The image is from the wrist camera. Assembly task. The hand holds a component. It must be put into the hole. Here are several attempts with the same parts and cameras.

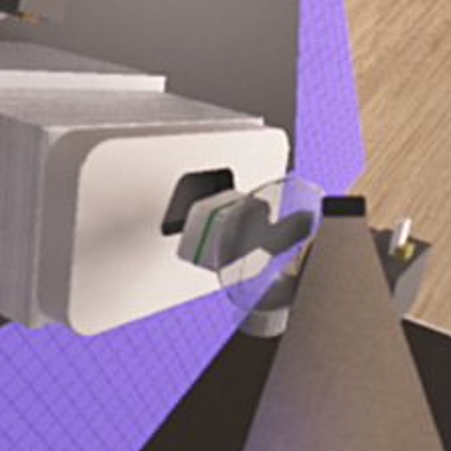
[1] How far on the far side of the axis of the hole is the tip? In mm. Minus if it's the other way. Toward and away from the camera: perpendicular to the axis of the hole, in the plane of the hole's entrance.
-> -11.4

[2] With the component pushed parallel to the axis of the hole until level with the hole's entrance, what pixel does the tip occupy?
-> (175, 207)

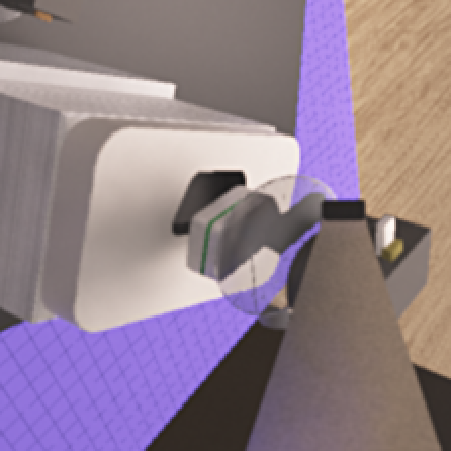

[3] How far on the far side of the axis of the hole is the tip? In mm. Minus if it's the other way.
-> -3.5

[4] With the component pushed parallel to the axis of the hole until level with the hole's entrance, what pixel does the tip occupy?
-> (203, 216)

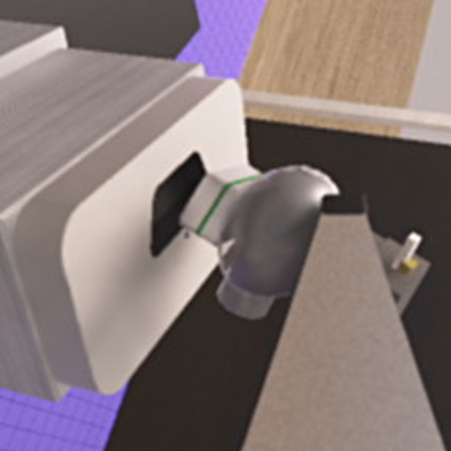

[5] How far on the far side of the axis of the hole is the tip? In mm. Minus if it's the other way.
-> 5.4

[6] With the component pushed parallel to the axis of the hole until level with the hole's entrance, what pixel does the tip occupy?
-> (191, 186)

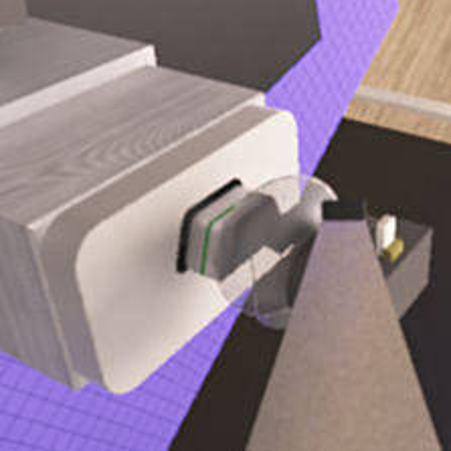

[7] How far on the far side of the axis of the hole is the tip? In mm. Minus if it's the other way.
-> 0.0

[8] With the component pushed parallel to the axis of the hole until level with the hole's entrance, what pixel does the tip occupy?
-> (215, 220)

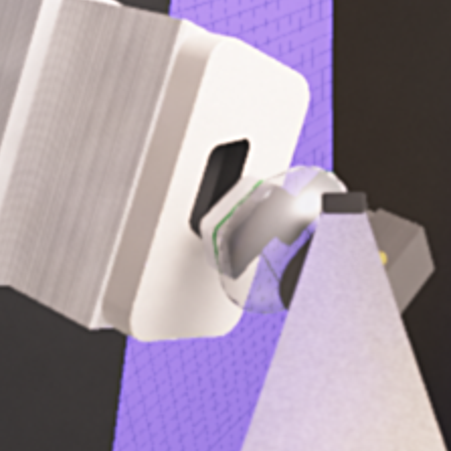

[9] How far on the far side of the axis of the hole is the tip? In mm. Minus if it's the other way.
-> -0.3

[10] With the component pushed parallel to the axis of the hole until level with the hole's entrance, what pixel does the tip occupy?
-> (212, 204)

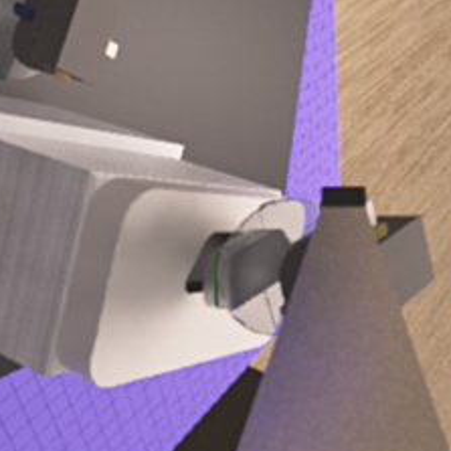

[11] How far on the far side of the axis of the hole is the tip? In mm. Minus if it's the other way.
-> -1.1

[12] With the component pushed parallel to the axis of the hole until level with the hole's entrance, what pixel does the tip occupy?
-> (225, 259)

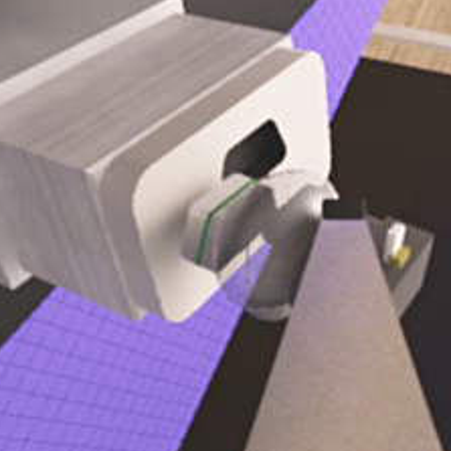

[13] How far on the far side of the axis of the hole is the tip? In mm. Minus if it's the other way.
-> -18.4

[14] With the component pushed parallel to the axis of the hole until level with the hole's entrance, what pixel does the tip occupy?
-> (200, 204)

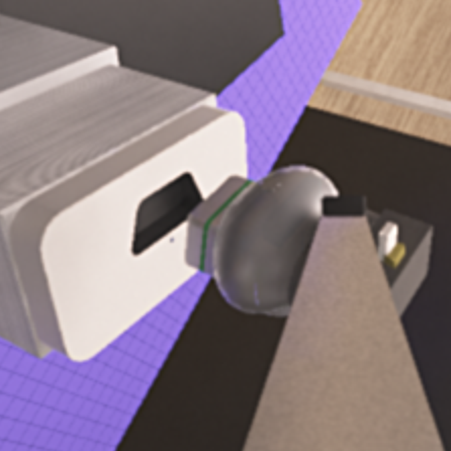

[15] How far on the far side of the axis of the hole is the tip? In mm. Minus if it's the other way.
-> -20.0

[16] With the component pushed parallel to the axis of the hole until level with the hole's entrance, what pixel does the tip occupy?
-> (134, 182)
